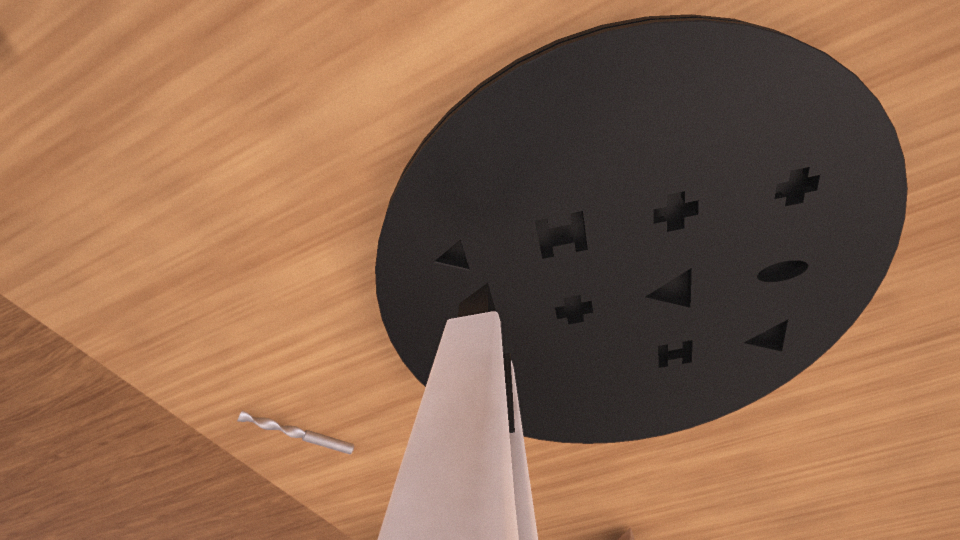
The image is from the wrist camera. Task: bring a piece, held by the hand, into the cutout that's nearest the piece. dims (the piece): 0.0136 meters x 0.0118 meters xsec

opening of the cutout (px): (454, 257)
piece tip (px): (481, 299)
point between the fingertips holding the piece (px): (481, 342)
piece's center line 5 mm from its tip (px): (480, 309)
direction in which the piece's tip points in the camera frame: [0.01, -0.58, 0.81]
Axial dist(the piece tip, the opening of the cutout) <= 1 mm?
no
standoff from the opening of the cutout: 35 mm
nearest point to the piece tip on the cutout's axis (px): (451, 315)
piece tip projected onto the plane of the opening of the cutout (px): (479, 243)
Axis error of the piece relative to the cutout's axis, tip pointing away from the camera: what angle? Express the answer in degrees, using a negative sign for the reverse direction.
1.5
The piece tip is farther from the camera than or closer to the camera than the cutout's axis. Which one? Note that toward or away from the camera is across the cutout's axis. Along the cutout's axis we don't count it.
closer
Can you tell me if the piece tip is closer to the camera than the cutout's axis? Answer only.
yes
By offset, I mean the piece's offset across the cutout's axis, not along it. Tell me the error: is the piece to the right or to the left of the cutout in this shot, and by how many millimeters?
To the right, 10 millimeters
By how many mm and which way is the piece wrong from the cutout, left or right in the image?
10 mm right
